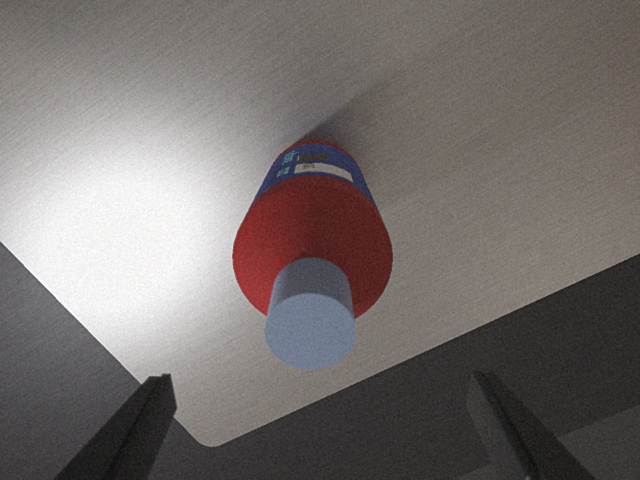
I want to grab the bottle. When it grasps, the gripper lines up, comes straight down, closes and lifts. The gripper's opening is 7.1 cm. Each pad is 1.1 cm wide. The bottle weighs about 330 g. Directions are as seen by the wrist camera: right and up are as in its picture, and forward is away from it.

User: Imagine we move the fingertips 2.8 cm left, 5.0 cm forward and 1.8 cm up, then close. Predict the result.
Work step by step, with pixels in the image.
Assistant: Open fingertips: (147, 288) and (340, 287)
Their height above the table: 13.7 cm
Way in: a finger hits the bottle at (346, 315).
Answer: A finger hits the bottle on the way in.
